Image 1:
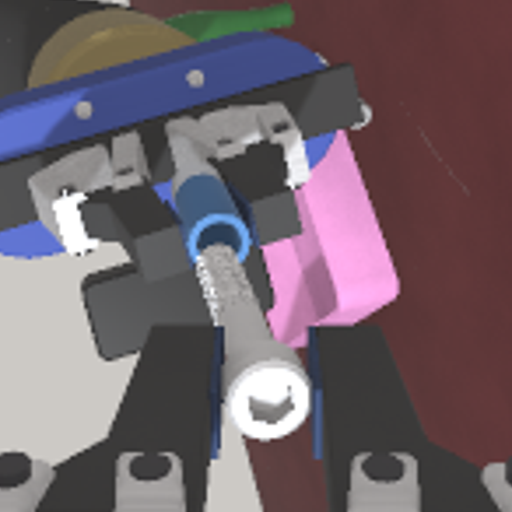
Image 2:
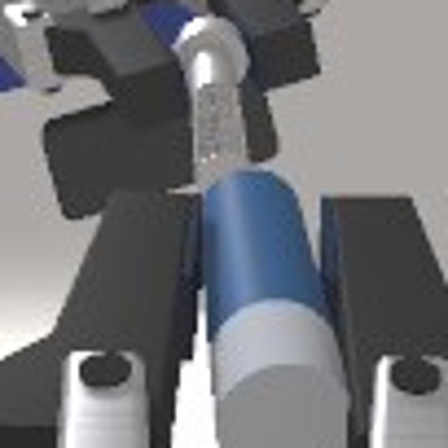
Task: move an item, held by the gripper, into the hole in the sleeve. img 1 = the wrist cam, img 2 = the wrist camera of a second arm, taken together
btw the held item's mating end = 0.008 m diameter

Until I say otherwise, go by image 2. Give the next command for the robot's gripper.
Tilt the item's tail end 3° to the far side, pivoting on its leading end. Shift the item 2.6 mm right and 2.7 mm to the near side. Then slide it straight in.
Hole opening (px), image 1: (219, 243)
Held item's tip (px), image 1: (217, 263)
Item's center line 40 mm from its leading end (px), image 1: (258, 371)
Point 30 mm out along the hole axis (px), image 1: (242, 301)
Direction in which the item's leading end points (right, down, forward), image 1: [-0.17, -0.25, 0.95]
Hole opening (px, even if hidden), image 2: (249, 216)
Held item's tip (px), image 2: (223, 179)
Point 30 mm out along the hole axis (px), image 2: (233, 123)
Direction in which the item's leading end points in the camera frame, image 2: [0.06, 0.27, -0.96]
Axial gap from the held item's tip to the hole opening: 17.4 mm
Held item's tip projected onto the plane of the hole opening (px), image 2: (231, 239)
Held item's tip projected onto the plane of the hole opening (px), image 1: (205, 232)
